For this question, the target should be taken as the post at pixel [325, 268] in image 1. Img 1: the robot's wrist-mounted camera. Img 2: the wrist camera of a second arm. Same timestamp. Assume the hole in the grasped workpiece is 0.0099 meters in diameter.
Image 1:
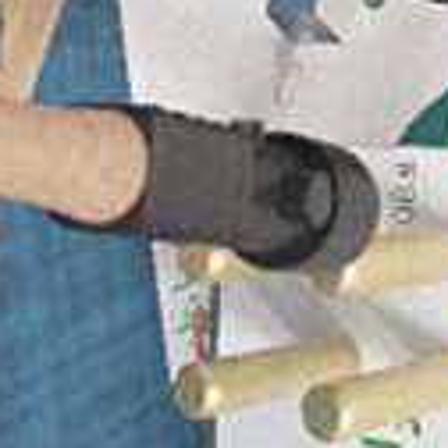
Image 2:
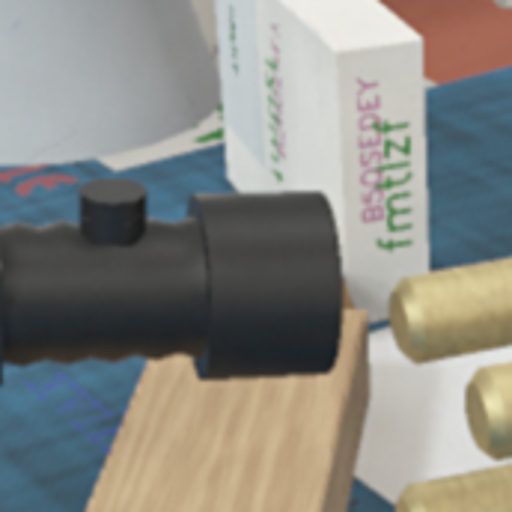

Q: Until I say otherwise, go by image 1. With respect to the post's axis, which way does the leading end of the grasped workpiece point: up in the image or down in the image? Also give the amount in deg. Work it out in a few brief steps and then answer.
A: Leading end at (319, 208)
50 mm back along its center line: (130, 172)
If it were straight, that would be at (96, 218)
The difference has a component of 42.9 px up in the image
At about 8.4 px/mm, that's 42.9 / 8.4 = 5.1 mm
Its rear end leans asin(5.1 / 50) = 6° that way, so its leading end points down in the image
Final answer: Down, 6°
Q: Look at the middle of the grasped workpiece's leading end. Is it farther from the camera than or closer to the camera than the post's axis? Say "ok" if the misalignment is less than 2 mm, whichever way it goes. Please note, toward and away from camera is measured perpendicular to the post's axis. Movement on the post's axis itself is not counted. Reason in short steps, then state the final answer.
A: Image 1: leading end at (319, 208), post at (325, 268)
Image 2: leading end at (325, 282), post at (399, 323)
Let g be the gap along the axis, d the offset away from image 1's camera, and s the offset downward in image 1
s ≈ -8.9 mm
In image 1 it looks -0.1 mm out along the axis: 0.53 g + 0.85 d + 0.03 s = -0.1
In image 2 it looks 7.0 mm out along the axis: 0.96 g + 0.1 d - 0.27 s = 7.0
Solving: g = 5.1 mm, d = -3.0 mm
Final answer: Closer
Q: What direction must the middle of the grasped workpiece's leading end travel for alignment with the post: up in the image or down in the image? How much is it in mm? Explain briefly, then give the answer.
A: Leading end at (319, 208), post at (325, 268)
Gap along the axis ≈ 5.1 mm
Pushed straight on, it lands at (337, 208)
Its miss has a component of 59.0 px up in the image
Scale that way ≈ 6.6 px/mm
Offset = 59.0 / 6.6 = 8.9 mm
Final answer: Down, 8.9 mm
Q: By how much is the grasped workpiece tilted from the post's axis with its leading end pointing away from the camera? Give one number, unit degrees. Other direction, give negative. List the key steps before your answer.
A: If it were straight, the grasped workpiece would be seen about 32° from end-on
It's seen about 27° from end-on
Its rear end leans 32 - 27 = 5° closer to the camera, so its leading end points farther from the camera
Final answer: 5
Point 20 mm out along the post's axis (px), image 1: (250, 276)
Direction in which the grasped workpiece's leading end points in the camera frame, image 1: [0.54, 0.13, 0.83]
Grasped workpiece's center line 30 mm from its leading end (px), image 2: (42, 294)
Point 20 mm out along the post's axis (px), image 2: (215, 357)
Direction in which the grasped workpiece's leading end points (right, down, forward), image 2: [0.97, -0.05, 0.25]
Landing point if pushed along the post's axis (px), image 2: (369, 274)
